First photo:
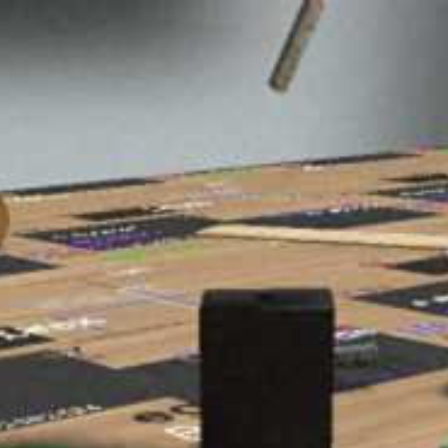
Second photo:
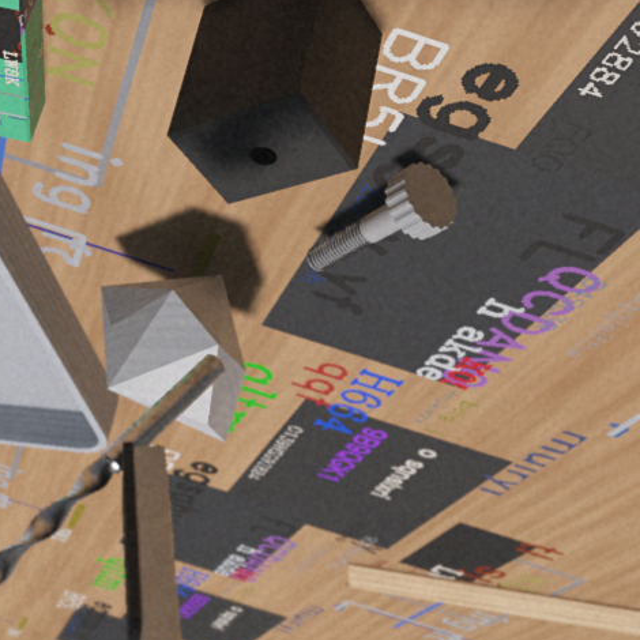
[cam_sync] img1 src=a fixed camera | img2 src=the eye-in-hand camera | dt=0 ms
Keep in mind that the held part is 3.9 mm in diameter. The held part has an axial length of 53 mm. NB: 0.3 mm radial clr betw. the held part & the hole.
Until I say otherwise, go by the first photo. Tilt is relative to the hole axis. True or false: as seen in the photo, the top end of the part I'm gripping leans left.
False
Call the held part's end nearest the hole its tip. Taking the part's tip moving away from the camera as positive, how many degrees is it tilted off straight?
20°
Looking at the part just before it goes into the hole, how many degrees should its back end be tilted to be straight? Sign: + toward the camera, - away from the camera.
-20°
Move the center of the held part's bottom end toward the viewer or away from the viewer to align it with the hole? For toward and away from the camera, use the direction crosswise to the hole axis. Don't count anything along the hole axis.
toward
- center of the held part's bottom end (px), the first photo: [276, 88]
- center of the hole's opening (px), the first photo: [265, 296]
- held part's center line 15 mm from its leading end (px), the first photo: [309, 12]
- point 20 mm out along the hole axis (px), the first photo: [265, 190]
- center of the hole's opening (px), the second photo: [263, 156]
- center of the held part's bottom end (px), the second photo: [217, 362]
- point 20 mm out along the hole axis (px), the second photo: [240, 253]
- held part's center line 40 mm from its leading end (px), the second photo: [28, 540]
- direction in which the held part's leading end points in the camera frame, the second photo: [0.70, -0.63, 0.34]
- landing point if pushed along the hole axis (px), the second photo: [262, 169]
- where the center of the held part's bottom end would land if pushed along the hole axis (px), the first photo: [275, 293]
